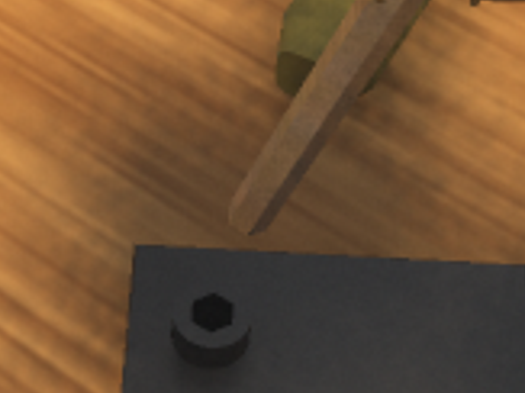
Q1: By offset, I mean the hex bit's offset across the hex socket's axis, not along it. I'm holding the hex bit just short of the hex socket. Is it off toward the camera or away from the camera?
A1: It's off away from the camera.

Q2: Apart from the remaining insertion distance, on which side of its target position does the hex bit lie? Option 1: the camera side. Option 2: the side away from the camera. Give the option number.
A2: 2

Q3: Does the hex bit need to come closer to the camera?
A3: Yes.

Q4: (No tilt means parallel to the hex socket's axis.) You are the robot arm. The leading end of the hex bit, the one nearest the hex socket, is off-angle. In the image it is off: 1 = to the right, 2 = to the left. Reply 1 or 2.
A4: 2

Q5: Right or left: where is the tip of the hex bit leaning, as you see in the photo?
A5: left

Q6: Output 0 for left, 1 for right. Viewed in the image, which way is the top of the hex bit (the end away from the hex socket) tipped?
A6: 1

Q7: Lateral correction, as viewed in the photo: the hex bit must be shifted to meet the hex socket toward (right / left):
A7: Left

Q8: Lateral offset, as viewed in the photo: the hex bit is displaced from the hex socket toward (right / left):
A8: Right

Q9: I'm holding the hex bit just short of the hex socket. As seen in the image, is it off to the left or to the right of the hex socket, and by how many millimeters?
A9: To the right, 2.6 mm
